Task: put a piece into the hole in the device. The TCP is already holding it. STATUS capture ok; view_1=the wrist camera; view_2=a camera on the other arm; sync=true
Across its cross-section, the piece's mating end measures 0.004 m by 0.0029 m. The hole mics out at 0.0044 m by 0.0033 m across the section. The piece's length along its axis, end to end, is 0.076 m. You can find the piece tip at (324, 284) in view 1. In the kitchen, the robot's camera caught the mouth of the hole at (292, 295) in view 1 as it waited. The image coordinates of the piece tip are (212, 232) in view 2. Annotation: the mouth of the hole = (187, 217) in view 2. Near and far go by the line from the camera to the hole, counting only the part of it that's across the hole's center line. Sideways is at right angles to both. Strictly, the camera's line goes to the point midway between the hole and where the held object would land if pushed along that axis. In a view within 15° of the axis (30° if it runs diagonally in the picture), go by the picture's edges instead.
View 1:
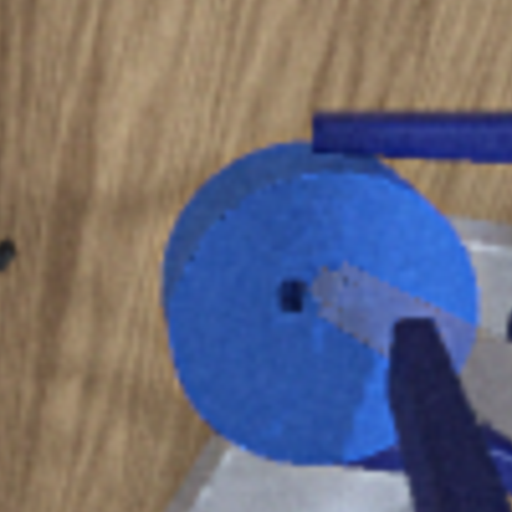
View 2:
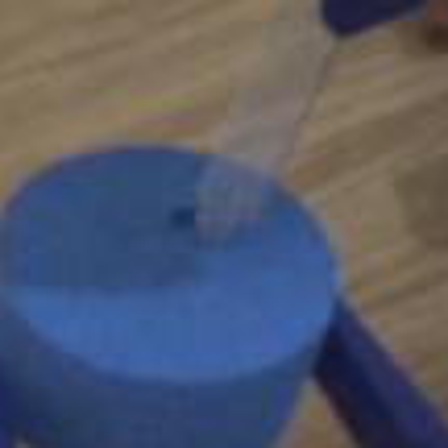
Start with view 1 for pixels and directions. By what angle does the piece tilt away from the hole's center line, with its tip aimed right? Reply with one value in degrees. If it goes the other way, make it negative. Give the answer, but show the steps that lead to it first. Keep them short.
Tip at (324, 284)
30 mm back along its center line: (427, 340)
If it were straight, that would be at (378, 374)
The difference has a component of 59.6 px right
At about 10.1 px/mm, that's 59.6 / 10.1 = 5.9 mm
Its tail end leans asin(5.9 / 30) = 11° that way, so its tip points left
Final answer: -11

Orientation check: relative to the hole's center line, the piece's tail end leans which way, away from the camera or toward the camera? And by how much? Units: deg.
Toward, 1°
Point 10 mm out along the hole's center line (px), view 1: (306, 322)
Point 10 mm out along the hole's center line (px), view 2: (201, 145)
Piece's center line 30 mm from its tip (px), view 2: (310, 19)
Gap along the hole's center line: 0.6 mm
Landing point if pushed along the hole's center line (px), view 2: (211, 236)
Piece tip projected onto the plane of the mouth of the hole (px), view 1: (323, 282)
